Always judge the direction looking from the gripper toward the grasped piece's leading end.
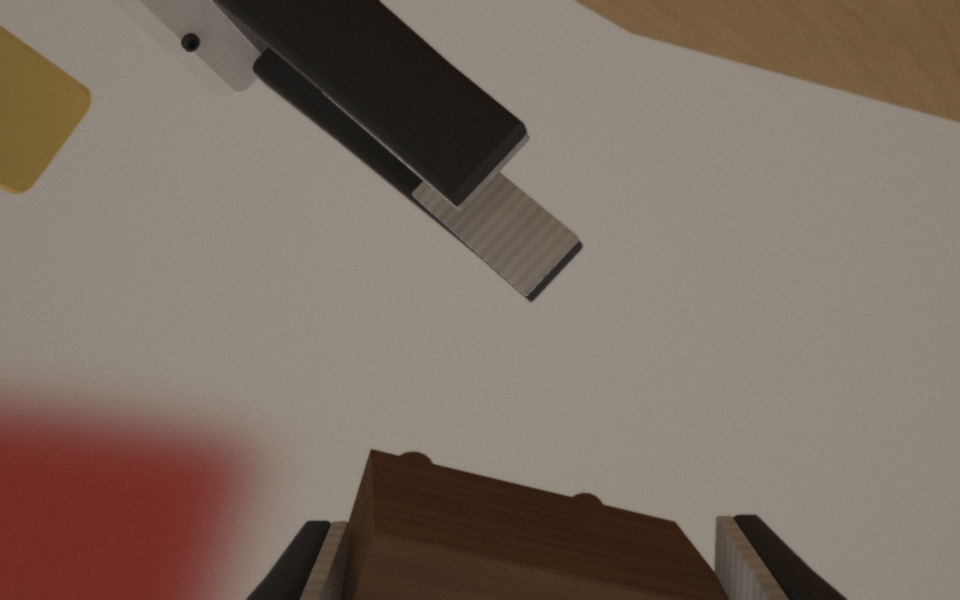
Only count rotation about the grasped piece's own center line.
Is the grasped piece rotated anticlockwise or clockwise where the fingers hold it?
clockwise
